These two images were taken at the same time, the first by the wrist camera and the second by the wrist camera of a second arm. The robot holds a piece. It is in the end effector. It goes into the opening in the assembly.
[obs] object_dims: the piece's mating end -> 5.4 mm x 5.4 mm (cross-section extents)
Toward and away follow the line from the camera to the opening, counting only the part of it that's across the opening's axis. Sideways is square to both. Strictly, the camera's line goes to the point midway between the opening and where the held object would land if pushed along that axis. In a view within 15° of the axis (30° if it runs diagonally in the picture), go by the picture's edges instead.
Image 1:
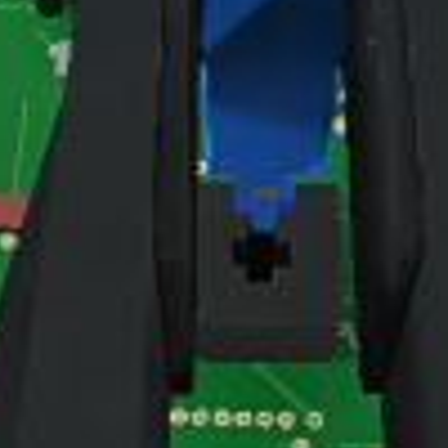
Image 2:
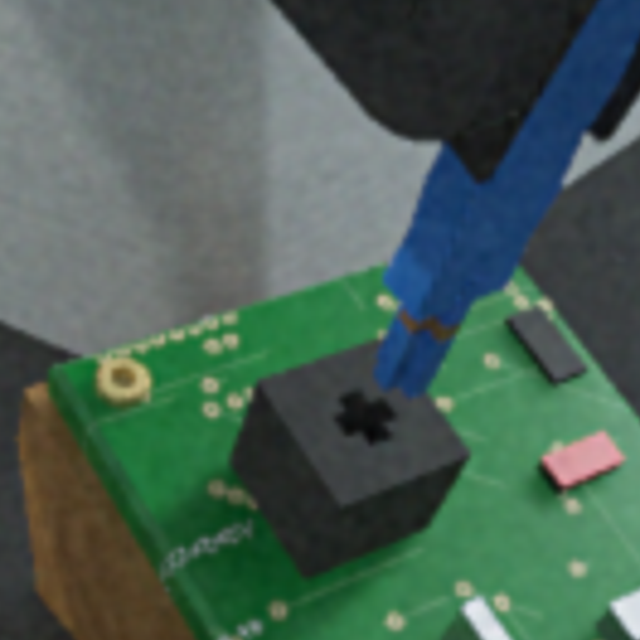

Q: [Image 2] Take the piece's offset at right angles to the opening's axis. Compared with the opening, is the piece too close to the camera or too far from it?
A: Too close

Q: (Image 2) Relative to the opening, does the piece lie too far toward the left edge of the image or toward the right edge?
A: It lies too far toward the right edge.

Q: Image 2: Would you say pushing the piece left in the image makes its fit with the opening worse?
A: No
